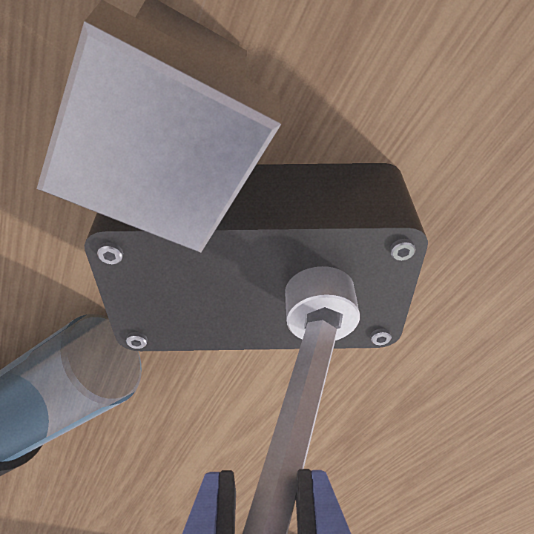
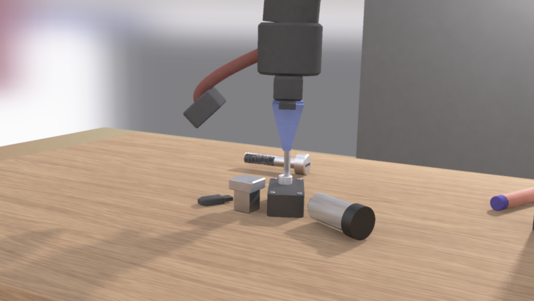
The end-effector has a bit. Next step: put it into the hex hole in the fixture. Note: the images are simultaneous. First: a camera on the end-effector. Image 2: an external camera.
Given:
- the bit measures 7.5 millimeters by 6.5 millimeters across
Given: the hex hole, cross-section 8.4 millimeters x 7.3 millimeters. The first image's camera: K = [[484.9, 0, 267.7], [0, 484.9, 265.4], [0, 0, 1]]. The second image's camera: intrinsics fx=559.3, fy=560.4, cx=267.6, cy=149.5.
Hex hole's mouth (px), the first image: (323,321)
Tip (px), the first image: (322,329)
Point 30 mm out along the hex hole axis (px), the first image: (340,452)
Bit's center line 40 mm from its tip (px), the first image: (271,512)
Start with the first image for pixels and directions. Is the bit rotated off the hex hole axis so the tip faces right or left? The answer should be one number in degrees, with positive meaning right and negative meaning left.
17
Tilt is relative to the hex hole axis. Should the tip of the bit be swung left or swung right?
It should be swung left.
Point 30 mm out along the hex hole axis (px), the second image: (286,150)
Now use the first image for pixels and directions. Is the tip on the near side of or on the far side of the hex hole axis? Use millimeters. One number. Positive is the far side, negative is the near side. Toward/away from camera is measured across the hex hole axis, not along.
1.6
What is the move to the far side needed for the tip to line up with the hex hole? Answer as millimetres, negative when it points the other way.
-1.6
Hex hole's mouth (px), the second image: (285,175)
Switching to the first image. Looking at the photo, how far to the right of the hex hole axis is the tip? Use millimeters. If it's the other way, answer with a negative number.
-0.5
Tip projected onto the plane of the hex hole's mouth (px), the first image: (321,326)
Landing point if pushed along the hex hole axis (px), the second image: (286,175)
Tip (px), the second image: (286,174)
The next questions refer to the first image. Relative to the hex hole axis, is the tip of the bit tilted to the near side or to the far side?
Far side
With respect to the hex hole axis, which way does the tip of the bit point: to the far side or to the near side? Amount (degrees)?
Far side, 3 degrees
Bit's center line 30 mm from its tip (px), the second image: (287,152)
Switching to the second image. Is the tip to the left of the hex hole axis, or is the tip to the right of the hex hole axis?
Right
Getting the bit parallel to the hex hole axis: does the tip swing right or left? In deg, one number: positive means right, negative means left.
-1
